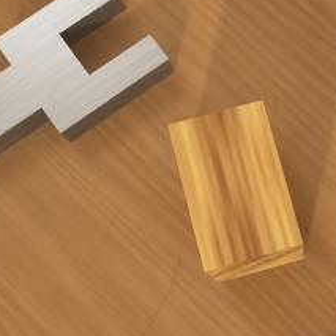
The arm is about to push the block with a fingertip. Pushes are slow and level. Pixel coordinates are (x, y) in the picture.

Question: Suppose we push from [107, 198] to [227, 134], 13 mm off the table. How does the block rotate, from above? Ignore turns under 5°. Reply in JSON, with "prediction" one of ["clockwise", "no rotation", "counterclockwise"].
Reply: {"prediction": "clockwise"}
